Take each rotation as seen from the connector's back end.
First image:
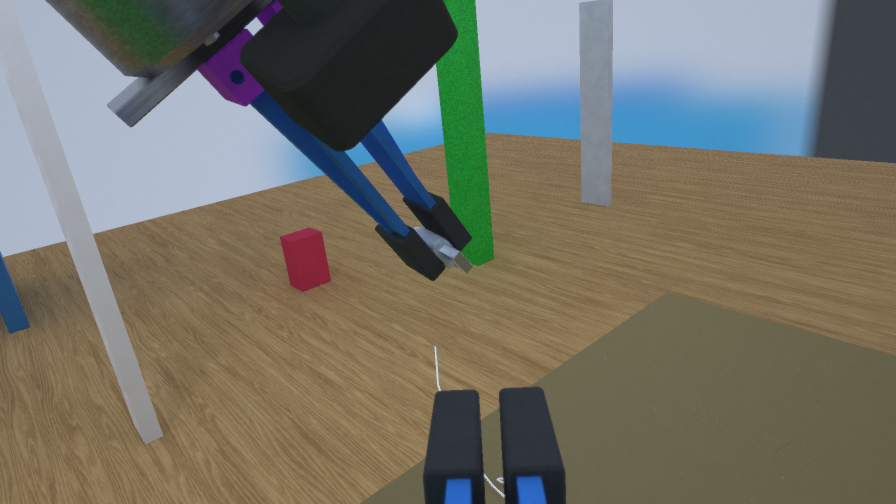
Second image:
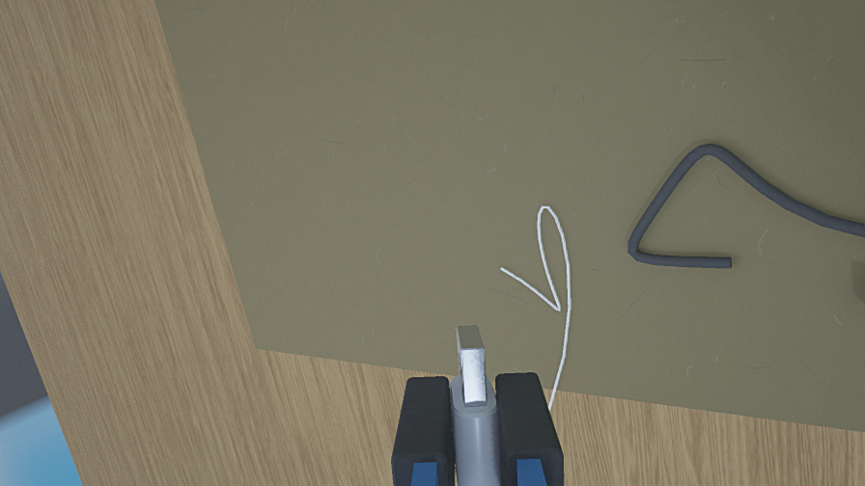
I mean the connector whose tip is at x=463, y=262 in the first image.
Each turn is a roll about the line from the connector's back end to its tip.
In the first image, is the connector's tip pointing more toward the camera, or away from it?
Toward
